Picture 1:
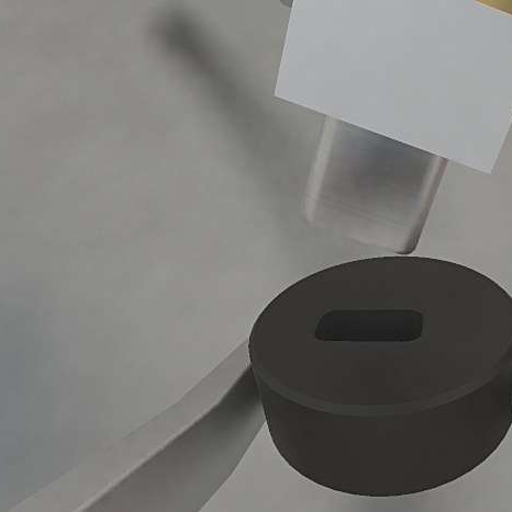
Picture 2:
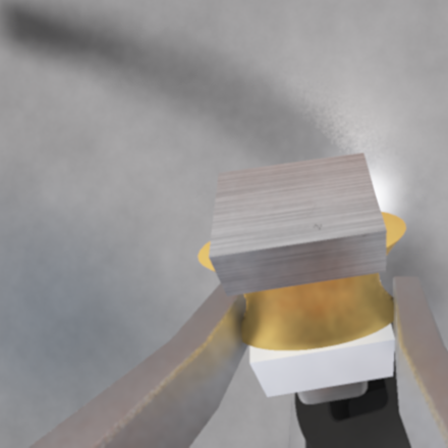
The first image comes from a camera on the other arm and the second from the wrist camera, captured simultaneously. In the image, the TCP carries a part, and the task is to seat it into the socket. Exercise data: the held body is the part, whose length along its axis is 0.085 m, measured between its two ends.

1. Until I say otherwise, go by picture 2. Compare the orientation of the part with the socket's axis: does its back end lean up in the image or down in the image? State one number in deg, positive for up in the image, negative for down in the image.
17
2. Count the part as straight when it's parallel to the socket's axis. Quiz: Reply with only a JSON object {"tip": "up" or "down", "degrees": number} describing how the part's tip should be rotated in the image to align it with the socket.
{"tip": "up", "degrees": 17}
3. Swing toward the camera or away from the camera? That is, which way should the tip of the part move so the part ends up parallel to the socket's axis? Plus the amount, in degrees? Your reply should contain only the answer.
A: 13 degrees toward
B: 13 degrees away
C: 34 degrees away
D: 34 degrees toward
A
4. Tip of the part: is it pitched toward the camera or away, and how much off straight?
Away, 13°
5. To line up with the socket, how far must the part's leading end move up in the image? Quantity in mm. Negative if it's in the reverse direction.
0
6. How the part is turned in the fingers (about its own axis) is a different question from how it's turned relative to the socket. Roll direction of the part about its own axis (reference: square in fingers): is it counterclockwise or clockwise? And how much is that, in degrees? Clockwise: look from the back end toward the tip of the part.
counterclockwise, 11 degrees
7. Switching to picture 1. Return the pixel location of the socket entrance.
(369, 322)
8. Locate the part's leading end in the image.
(359, 229)
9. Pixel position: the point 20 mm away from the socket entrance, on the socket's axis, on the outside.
(360, 237)
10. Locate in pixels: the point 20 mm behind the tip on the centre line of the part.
(391, 128)
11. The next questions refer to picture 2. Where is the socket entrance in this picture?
(356, 396)
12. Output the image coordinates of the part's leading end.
(332, 383)
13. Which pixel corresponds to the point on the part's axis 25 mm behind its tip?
(325, 348)
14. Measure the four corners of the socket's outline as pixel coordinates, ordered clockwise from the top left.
(327, 388), (381, 371), (389, 405), (331, 422)
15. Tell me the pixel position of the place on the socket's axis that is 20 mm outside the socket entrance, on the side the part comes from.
(334, 383)
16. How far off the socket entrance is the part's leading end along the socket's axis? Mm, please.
22 mm
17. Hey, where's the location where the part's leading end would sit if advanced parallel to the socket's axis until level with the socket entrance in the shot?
(356, 396)
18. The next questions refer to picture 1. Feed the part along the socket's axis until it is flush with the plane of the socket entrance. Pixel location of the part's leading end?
(369, 322)
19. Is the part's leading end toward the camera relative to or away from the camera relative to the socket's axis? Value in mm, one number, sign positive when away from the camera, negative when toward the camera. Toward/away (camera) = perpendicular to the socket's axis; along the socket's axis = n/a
0
